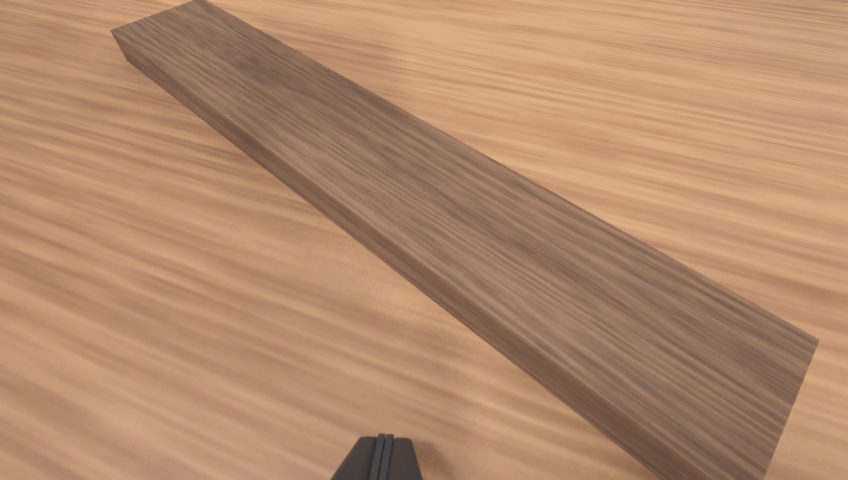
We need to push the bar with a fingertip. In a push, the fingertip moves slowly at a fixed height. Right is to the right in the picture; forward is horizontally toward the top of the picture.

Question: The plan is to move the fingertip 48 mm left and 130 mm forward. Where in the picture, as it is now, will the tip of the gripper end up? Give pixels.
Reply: (280, 96)

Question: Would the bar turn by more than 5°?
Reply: Yes.

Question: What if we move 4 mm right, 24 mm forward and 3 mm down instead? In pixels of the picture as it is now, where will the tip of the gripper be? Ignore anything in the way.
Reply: (407, 351)

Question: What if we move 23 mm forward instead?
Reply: (391, 349)

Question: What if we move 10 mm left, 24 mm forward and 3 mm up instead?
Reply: (348, 338)
